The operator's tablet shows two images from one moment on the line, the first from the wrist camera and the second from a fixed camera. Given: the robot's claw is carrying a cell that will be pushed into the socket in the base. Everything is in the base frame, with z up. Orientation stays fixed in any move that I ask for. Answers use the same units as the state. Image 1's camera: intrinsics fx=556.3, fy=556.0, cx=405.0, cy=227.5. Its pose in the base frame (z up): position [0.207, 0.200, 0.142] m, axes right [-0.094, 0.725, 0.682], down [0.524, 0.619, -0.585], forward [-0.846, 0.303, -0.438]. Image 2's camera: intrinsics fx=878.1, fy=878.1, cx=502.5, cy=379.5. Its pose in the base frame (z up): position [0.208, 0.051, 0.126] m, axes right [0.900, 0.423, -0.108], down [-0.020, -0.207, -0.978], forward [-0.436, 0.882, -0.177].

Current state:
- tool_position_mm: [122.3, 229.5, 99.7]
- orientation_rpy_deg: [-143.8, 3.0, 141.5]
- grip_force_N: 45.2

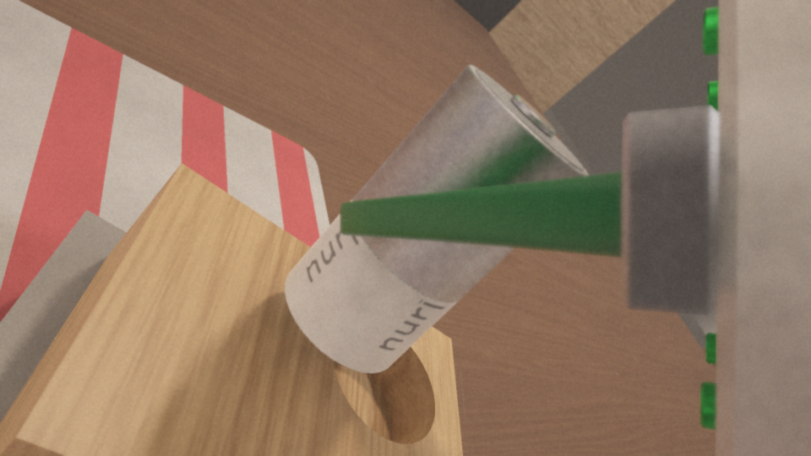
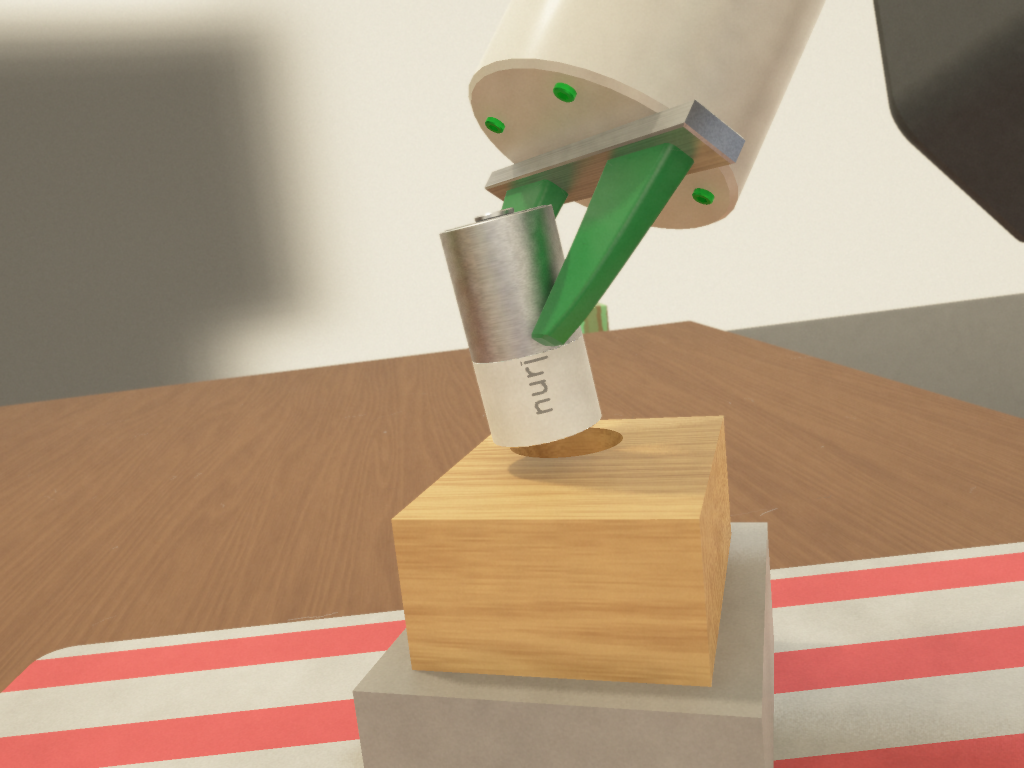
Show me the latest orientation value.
[-143.8, 3.0, 141.5]
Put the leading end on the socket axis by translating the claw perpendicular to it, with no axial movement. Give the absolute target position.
[119.0, 248.2, 99.7]
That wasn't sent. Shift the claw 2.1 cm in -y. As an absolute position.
[122.3, 208.5, 99.7]
